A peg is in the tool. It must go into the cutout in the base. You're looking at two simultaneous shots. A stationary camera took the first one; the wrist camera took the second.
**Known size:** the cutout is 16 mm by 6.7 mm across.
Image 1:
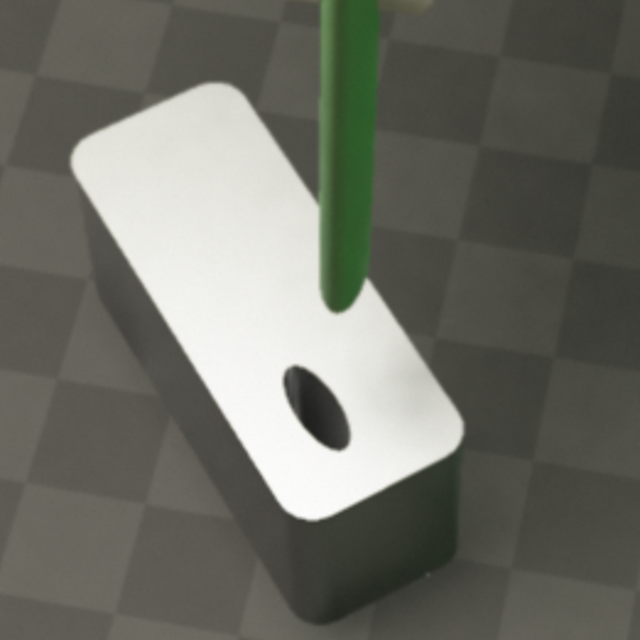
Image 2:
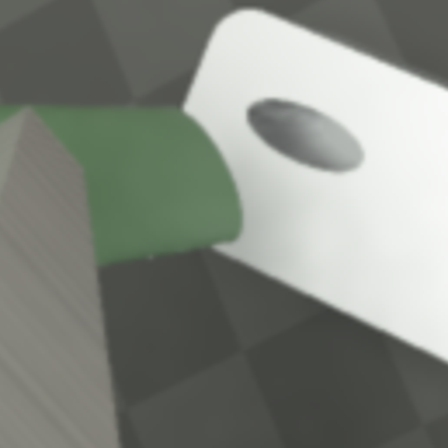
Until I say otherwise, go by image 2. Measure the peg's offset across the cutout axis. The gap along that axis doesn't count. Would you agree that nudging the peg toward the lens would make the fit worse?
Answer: No
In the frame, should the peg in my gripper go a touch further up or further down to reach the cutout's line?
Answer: up
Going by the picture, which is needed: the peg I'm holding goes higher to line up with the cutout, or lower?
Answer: higher
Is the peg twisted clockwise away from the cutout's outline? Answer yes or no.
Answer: Yes
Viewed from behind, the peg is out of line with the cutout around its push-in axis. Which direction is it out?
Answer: Clockwise
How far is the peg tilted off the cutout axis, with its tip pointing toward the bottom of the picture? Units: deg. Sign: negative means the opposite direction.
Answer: -3
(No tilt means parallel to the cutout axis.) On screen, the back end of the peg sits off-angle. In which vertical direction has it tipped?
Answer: Down
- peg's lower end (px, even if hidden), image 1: x=344, y=269
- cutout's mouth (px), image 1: x=316, y=407
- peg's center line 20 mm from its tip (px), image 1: x=346, y=175
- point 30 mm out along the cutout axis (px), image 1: x=309, y=289
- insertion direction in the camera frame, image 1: [0.00, 0.48, 0.88]
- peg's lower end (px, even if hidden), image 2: x=203, y=174
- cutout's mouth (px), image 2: x=304, y=135
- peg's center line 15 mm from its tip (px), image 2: x=148, y=178
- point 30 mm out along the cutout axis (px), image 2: x=221, y=125
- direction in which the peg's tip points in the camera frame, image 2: [0.34, 0.14, 0.93]
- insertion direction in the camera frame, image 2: [0.32, 0.19, 0.93]
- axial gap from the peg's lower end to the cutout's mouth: 30.4 mm
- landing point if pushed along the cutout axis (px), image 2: x=289, y=178
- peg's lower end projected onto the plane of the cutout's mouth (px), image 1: x=349, y=389
